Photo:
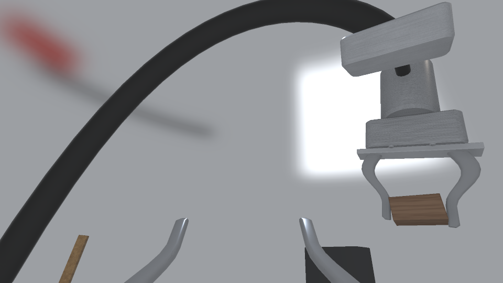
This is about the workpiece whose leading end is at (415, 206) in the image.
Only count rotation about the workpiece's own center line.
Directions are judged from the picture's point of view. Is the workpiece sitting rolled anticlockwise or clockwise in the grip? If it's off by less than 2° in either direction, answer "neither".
anticlockwise

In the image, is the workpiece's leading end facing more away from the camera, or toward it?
toward

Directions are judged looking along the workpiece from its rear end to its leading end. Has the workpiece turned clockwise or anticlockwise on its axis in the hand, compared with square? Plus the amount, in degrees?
clockwise, 9°
